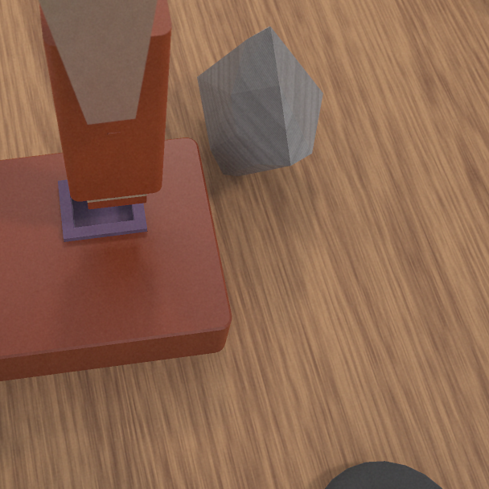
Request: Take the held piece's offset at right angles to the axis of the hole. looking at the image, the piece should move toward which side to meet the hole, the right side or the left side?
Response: the left side
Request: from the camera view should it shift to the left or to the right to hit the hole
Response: to the left
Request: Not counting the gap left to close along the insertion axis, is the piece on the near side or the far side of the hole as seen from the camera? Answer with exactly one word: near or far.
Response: near
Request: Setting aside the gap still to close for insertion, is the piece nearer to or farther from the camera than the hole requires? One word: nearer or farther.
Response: nearer
